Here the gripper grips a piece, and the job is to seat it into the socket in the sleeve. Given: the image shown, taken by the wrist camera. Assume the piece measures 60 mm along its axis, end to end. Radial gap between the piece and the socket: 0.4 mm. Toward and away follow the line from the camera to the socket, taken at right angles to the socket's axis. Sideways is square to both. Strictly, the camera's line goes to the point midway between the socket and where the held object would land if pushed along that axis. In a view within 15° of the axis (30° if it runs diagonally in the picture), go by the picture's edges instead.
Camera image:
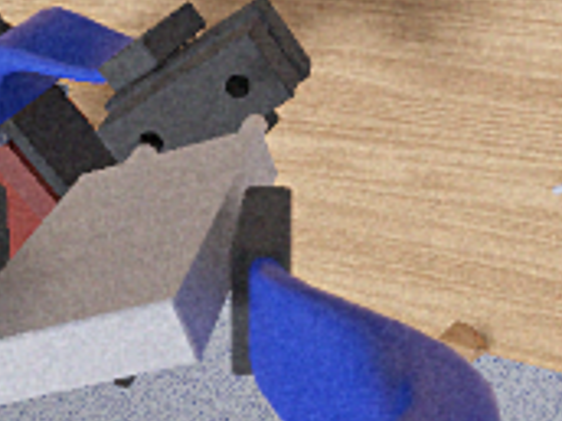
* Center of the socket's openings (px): (193, 115)
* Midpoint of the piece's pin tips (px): (200, 139)
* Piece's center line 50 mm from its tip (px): (93, 309)
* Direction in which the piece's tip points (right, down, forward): [0.10, -0.29, 0.95]
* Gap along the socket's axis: 18.8 mm
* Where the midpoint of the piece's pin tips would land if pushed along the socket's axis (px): (217, 104)
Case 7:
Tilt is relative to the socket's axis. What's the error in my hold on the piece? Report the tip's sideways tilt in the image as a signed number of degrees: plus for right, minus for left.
3°
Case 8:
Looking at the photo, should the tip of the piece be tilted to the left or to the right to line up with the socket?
To the left.
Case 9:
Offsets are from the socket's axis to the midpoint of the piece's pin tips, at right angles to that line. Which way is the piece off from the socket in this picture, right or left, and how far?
Right, 3.2 mm
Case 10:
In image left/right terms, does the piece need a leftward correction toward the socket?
Yes
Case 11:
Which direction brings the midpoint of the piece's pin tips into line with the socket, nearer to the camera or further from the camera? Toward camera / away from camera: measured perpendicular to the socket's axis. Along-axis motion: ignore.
Further
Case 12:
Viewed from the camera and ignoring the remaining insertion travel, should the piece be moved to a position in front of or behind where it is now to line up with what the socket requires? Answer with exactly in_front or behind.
behind
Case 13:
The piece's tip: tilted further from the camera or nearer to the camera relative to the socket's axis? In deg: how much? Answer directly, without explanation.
Nearer, 6°
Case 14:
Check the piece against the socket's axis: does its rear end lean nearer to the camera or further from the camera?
Further
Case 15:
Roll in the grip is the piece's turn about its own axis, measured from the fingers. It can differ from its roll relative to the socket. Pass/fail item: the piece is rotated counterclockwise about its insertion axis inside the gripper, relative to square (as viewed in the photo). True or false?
True
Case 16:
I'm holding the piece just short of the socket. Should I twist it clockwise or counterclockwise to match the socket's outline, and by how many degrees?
Counterclockwise, 15 degrees.
